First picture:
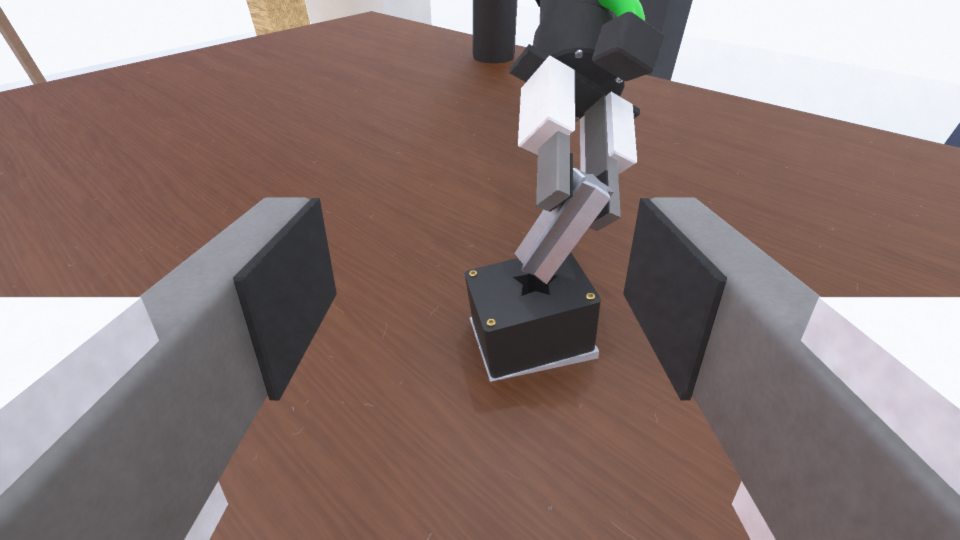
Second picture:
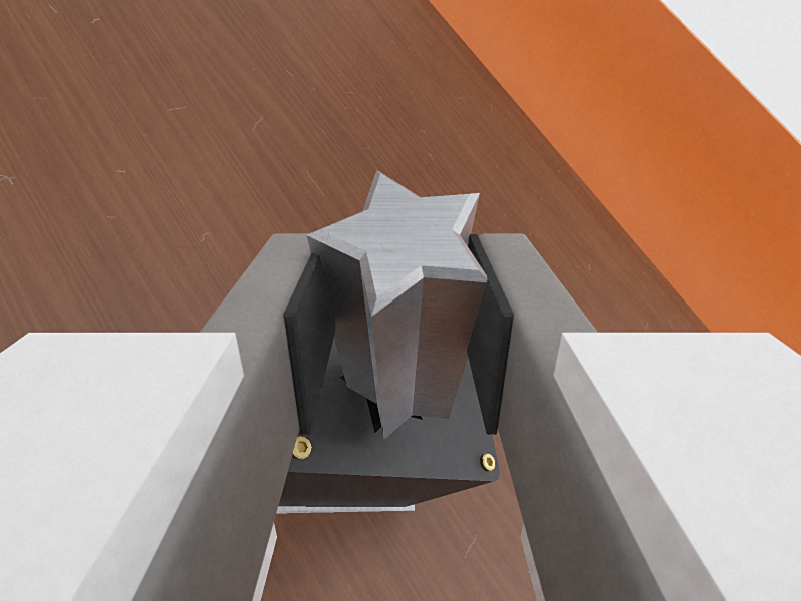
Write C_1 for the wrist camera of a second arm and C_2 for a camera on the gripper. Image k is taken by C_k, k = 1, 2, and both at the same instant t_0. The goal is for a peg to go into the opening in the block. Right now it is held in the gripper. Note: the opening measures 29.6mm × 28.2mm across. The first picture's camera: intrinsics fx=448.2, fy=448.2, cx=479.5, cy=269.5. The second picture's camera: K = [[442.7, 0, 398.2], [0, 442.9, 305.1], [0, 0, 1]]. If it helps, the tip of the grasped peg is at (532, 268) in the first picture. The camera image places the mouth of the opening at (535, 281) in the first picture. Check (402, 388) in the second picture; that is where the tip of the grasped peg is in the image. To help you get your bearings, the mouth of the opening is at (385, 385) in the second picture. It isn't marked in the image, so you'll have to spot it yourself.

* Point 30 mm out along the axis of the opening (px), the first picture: (534, 245)
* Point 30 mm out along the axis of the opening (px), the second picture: (450, 343)
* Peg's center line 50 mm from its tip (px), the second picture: (404, 290)
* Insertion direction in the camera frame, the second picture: [-0.57, 0.47, 0.67]
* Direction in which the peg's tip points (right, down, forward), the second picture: [0.00, 0.52, 0.85]
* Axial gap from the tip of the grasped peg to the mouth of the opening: 7.8 mm
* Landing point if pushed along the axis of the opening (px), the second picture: (387, 397)
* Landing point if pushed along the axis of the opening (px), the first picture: (533, 277)
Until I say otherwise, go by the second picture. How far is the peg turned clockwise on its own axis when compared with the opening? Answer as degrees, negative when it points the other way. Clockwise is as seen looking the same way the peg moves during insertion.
5
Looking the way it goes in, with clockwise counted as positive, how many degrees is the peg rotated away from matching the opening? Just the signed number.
+5
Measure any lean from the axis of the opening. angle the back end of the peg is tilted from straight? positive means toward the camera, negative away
+30°
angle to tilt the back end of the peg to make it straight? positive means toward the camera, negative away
-30°
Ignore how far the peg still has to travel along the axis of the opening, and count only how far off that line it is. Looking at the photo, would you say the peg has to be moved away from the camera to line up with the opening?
Yes
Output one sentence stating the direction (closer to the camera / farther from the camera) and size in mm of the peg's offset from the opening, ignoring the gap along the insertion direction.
The peg is 2.1 mm closer to the camera.
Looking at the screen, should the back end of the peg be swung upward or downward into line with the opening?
downward
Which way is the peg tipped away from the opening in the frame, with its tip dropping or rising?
dropping
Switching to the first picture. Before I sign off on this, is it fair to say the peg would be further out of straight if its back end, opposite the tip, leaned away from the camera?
Yes
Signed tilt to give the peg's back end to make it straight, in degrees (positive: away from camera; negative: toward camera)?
-13°
